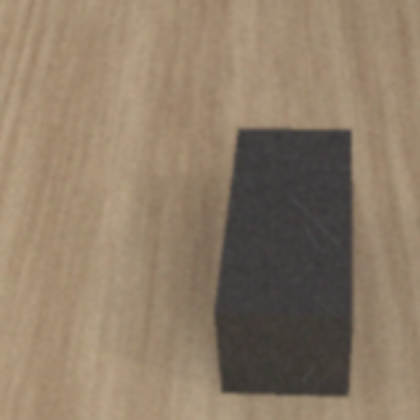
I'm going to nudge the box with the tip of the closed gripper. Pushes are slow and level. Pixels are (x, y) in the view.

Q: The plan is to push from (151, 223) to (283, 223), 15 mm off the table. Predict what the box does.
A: It slides, and turns clockwise by about 40° (seen from above).
